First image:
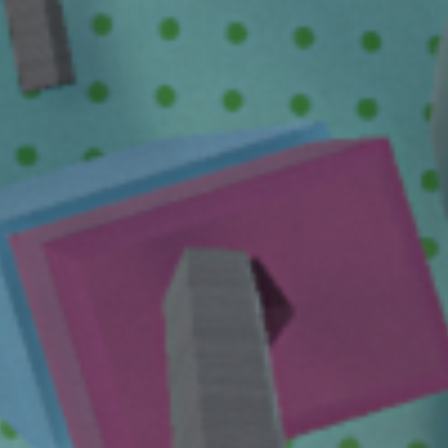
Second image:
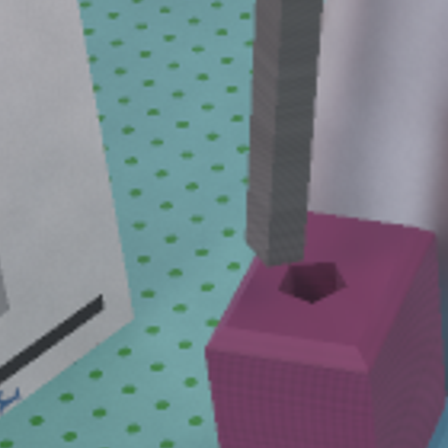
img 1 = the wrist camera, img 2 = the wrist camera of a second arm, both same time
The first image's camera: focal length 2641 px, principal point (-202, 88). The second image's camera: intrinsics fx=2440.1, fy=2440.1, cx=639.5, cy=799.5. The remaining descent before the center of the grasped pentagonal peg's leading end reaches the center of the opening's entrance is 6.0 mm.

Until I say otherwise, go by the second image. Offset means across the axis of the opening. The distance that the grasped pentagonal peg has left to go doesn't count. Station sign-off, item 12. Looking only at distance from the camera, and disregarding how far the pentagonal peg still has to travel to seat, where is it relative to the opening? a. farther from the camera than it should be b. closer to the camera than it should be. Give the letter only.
b

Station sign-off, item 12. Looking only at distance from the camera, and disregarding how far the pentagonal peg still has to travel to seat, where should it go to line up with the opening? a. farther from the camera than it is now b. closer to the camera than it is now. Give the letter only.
a

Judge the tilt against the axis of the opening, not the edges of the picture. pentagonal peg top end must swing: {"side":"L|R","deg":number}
{"side":"L","deg":7}

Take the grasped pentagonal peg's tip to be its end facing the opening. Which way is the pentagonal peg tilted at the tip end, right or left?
Left

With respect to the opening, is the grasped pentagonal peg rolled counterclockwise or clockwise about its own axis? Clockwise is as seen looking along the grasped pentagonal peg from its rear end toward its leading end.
Clockwise

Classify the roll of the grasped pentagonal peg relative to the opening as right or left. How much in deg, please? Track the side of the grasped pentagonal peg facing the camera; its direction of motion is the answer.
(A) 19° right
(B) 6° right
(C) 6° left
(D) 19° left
D

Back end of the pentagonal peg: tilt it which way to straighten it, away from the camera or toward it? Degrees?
Away from the camera, 16°

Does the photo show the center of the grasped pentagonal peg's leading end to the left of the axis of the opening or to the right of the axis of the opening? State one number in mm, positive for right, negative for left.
-3.5

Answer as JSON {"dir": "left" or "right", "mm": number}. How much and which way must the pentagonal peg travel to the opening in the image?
{"dir": "right", "mm": 3.5}
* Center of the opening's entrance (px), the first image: (239, 311)
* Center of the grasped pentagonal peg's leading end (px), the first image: (212, 287)
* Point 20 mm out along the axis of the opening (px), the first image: (294, 325)
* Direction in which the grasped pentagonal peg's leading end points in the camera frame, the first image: [0.12, -0.22, 0.97]
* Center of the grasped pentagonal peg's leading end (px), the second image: (277, 245)
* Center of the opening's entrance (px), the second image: (312, 281)
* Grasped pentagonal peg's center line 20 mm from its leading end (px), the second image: (284, 123)
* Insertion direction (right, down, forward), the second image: [-0.01, 0.66, 0.75]
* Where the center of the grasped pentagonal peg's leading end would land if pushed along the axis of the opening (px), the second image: (282, 289)
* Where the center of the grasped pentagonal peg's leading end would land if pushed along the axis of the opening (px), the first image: (198, 283)

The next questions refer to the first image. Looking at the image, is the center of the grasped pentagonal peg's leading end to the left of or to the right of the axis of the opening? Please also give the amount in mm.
3.0 mm left
